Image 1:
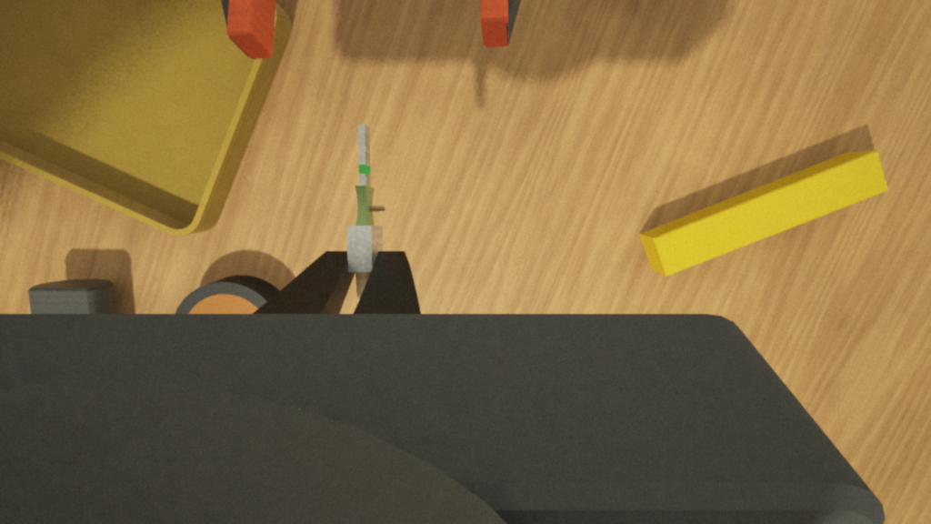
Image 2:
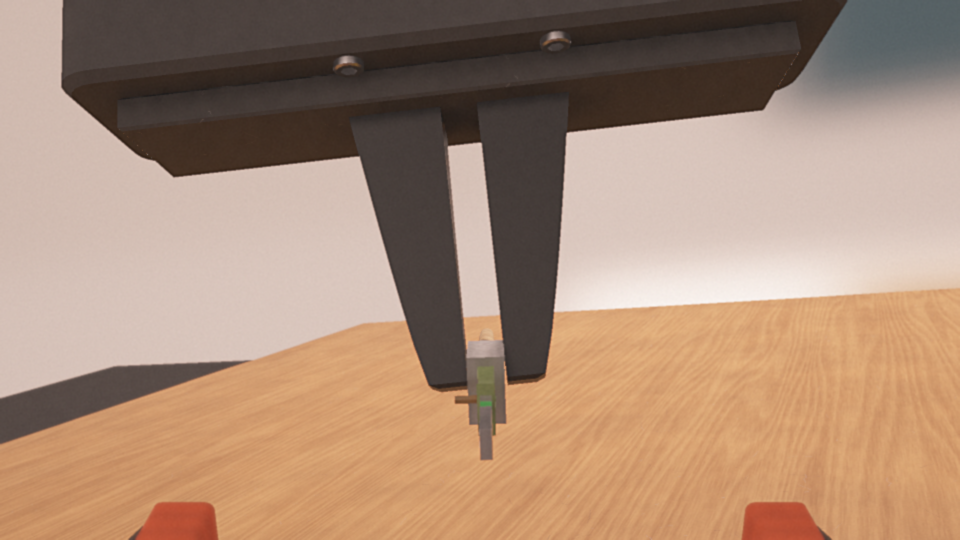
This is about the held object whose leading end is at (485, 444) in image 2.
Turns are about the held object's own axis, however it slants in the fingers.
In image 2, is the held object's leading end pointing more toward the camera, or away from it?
toward

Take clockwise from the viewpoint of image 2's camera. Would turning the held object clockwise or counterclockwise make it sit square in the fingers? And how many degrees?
4° counterclockwise

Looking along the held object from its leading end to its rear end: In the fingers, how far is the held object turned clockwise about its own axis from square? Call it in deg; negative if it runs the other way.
4

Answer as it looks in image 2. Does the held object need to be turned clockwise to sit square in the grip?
no
